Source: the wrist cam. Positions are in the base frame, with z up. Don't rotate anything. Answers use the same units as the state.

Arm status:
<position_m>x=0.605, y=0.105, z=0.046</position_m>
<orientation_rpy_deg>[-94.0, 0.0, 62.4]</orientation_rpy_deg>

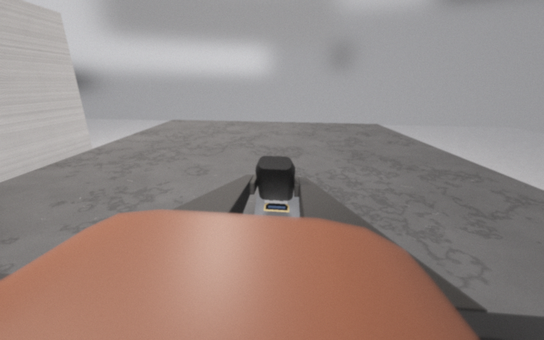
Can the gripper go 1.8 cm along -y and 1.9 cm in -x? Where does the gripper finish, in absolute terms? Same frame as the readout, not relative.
x=0.586, y=0.087, z=0.046
